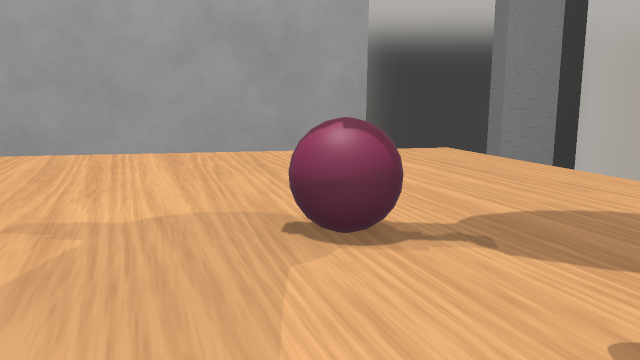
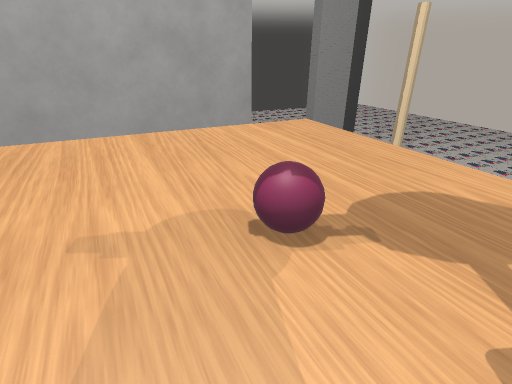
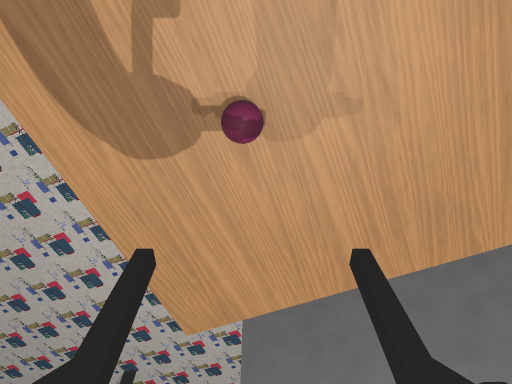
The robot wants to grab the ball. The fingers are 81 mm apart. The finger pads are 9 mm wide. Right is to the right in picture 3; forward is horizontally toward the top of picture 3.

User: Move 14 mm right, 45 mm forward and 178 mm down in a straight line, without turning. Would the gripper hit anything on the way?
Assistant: No.
